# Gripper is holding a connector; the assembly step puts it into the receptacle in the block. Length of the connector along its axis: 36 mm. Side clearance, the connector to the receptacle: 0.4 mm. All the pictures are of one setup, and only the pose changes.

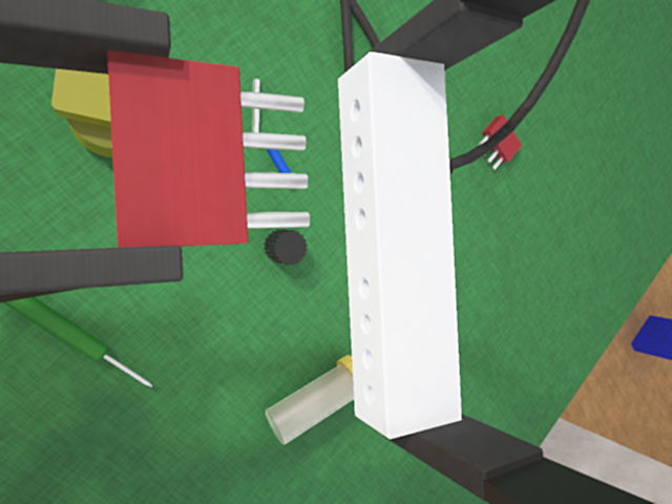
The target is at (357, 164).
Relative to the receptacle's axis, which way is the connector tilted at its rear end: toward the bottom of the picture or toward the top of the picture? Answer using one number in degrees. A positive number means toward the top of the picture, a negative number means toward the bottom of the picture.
0

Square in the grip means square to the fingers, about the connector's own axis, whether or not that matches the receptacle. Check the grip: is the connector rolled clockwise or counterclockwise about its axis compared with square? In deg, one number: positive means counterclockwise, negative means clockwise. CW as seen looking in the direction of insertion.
0

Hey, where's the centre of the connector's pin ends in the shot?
(304, 162)

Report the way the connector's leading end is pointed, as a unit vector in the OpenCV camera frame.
[0.90, -0.05, 0.43]

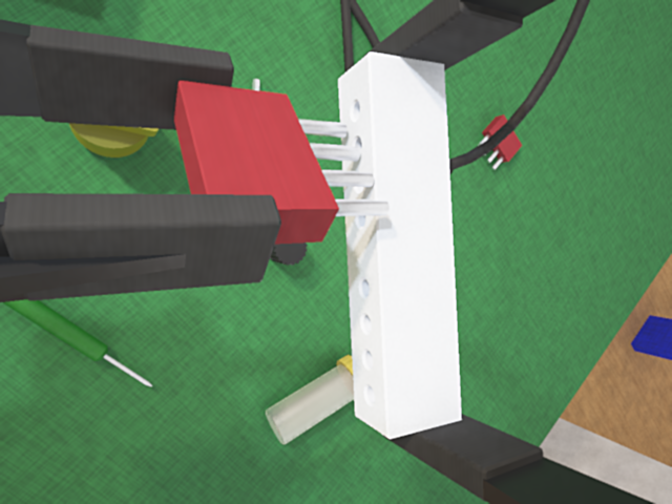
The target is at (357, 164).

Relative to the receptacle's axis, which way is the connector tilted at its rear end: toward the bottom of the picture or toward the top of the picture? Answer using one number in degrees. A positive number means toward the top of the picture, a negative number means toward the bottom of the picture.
1

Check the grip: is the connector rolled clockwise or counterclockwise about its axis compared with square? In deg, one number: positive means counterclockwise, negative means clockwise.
0

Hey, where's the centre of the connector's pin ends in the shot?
(362, 166)

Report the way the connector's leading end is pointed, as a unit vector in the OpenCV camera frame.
[0.87, -0.05, 0.48]

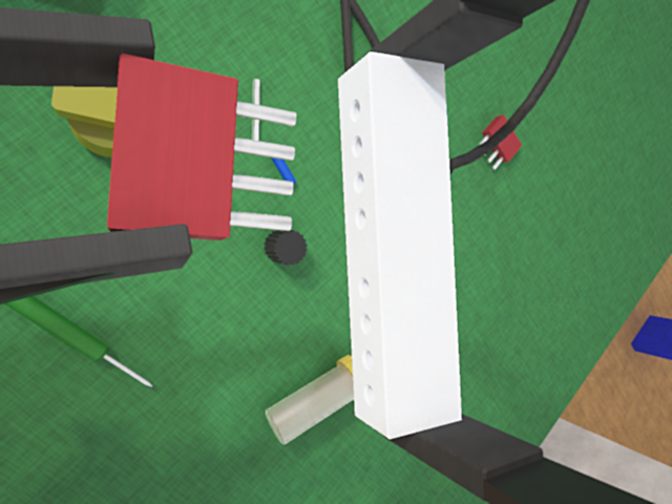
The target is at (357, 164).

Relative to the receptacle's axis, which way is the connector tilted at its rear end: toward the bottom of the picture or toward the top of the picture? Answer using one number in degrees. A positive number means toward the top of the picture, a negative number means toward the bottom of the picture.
6

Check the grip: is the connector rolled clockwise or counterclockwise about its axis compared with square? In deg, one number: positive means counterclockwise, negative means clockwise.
-7

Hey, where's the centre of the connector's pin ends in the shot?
(291, 171)

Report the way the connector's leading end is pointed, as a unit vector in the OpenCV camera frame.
[0.91, 0.06, 0.40]

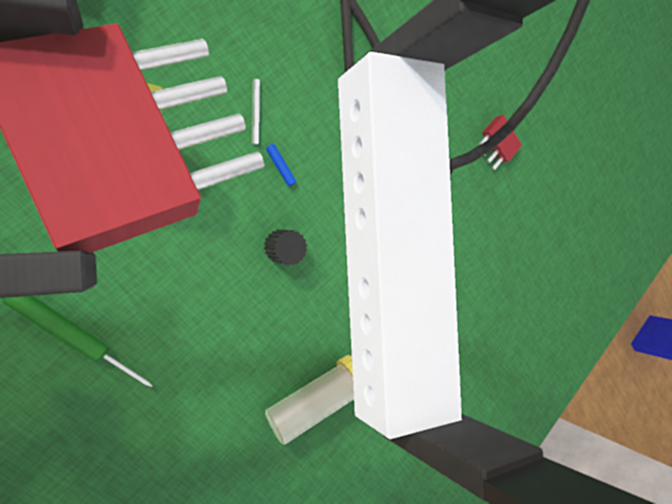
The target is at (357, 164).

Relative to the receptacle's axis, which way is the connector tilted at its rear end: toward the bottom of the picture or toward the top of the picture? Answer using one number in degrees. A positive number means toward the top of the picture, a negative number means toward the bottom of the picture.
-19

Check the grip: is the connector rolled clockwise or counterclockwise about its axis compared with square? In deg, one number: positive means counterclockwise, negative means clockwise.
13

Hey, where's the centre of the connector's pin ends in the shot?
(232, 103)

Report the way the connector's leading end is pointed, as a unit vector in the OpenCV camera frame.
[0.82, -0.38, 0.42]

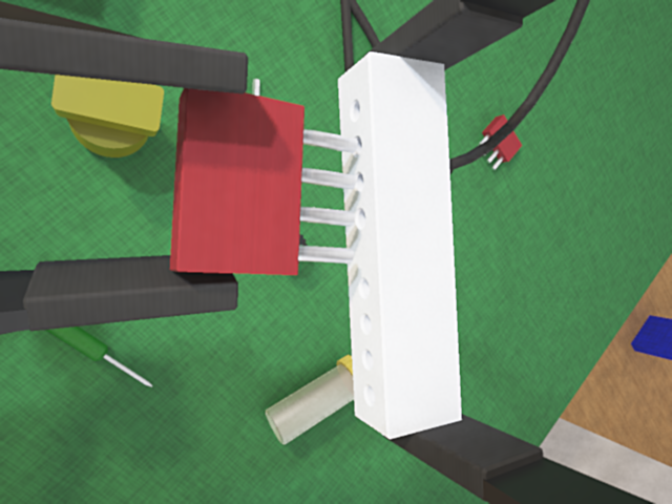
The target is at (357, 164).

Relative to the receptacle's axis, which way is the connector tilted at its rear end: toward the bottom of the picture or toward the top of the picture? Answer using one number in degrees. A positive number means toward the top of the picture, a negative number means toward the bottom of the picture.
6

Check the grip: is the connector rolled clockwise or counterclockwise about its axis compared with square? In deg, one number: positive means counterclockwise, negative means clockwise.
23

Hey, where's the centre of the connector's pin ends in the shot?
(352, 200)

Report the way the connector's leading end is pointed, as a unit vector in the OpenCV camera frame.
[0.88, 0.06, 0.46]

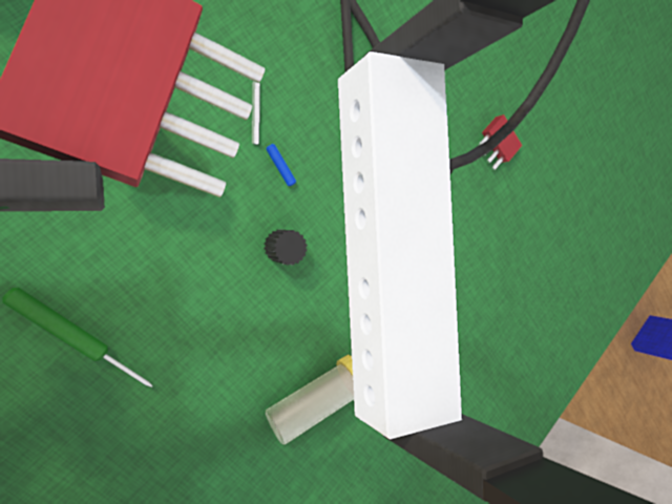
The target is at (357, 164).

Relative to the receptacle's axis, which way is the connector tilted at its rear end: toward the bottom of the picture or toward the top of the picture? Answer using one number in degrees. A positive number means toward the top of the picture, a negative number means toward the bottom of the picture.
21

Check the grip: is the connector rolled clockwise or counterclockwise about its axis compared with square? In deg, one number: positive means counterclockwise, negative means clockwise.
0

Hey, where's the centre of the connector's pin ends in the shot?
(242, 131)

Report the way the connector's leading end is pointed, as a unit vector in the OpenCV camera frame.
[0.86, 0.32, 0.40]

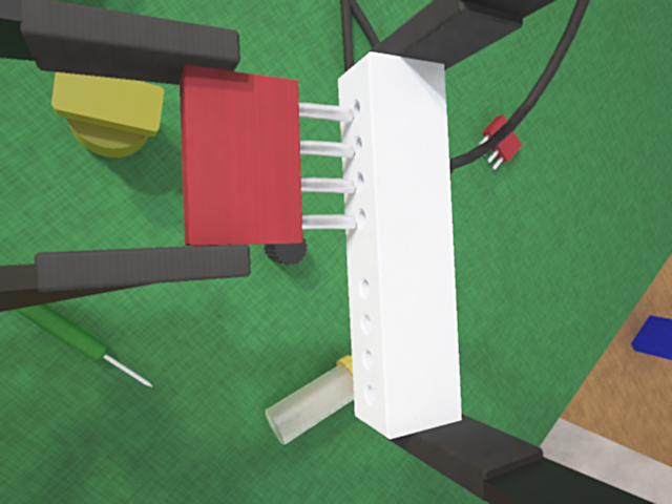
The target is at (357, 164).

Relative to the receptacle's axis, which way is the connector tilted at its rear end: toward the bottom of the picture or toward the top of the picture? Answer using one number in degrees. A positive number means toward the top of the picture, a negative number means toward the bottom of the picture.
1

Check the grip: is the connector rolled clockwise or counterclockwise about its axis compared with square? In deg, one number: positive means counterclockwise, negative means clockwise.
0

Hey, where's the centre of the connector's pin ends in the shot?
(351, 168)

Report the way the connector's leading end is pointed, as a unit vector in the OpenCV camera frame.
[0.91, -0.03, 0.42]

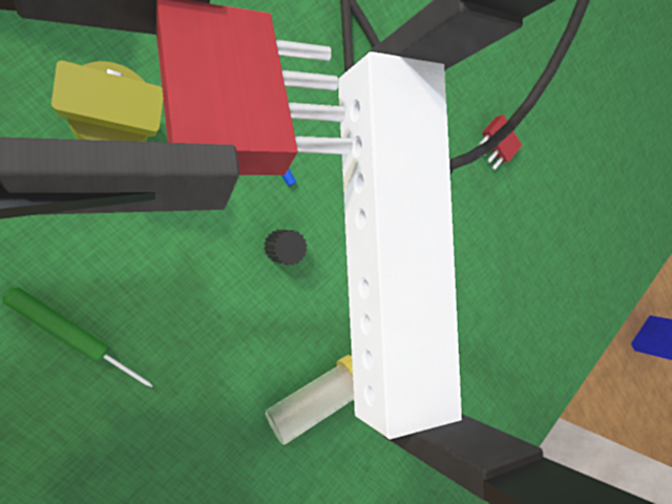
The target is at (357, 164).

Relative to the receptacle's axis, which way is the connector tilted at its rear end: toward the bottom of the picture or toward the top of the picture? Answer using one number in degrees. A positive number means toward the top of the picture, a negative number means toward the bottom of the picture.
-1

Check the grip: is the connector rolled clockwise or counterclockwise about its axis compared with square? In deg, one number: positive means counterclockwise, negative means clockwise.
3

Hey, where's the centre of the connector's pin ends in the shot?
(338, 98)

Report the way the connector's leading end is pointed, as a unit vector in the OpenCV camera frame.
[0.91, -0.07, 0.42]
